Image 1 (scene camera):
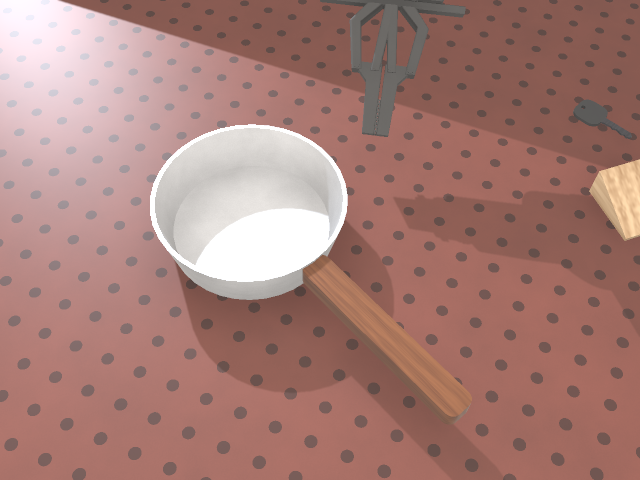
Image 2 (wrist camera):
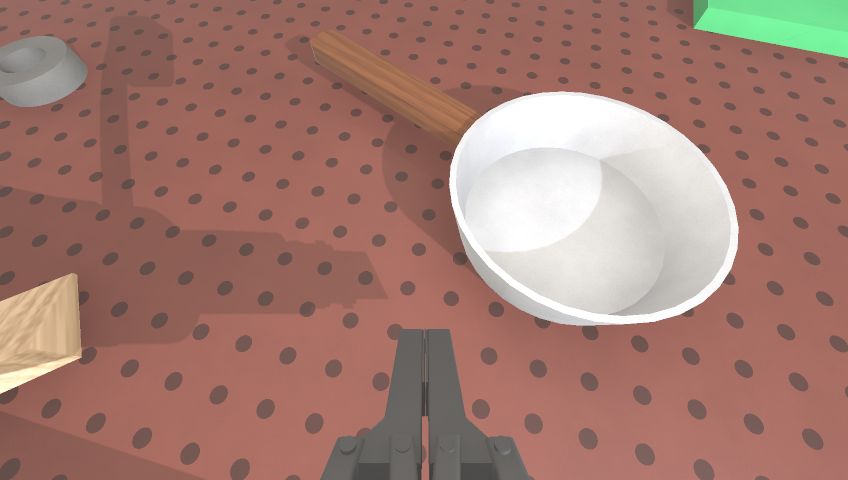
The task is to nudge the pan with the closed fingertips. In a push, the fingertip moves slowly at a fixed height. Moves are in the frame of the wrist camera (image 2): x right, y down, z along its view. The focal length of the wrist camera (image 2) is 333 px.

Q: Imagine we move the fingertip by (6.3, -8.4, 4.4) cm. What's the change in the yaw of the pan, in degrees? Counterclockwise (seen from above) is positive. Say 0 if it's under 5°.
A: -9

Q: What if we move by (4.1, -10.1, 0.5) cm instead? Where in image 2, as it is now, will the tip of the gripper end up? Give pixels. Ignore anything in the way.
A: (517, 115)

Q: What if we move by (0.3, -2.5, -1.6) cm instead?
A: (432, 294)

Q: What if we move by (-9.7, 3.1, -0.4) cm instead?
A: (193, 423)

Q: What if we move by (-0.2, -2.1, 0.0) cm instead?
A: (419, 295)

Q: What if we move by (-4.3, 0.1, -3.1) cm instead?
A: (298, 376)

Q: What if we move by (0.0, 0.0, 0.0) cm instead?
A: (424, 345)
